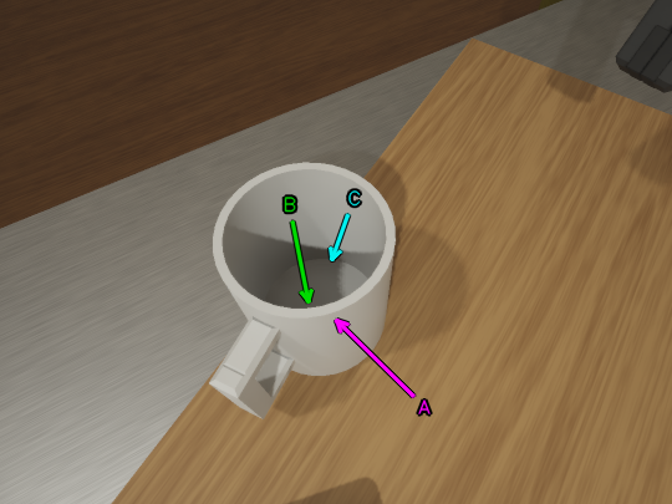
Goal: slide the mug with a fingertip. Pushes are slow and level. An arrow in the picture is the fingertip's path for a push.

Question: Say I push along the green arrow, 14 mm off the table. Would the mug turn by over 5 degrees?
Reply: No.
